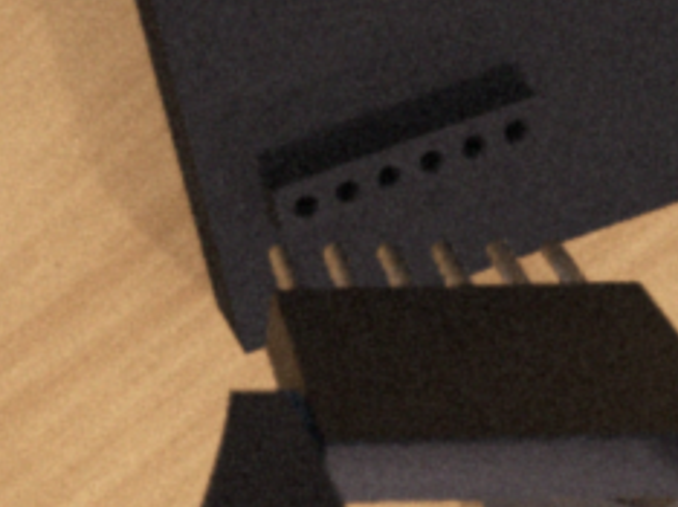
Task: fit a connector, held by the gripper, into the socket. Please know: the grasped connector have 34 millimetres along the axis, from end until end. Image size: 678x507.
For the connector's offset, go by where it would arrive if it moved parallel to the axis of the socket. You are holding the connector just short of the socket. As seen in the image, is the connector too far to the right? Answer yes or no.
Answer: No
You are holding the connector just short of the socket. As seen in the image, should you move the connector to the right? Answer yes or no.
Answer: Yes
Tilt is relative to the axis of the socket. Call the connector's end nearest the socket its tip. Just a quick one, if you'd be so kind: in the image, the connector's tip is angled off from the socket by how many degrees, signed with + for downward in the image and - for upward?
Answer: -5°
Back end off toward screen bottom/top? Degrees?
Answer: Toward screen bottom, 5°
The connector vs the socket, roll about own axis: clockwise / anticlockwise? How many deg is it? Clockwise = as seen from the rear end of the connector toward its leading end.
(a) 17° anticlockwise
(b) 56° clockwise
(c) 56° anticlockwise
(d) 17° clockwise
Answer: d
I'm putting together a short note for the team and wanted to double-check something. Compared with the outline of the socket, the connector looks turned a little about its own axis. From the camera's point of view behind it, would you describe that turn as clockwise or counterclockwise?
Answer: Clockwise
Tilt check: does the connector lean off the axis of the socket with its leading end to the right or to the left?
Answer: Right
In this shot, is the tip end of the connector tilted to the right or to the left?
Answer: It's tilted to the right.
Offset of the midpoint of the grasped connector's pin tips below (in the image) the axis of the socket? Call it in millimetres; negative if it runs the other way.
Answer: -4.5
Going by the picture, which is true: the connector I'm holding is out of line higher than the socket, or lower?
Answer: higher
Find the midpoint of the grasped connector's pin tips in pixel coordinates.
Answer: (415,250)
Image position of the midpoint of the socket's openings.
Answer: (410,169)
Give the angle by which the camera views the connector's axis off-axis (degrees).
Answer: 33°
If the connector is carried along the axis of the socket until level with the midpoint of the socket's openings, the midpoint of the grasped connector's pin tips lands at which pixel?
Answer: (307,135)
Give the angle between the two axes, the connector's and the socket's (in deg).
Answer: 8°
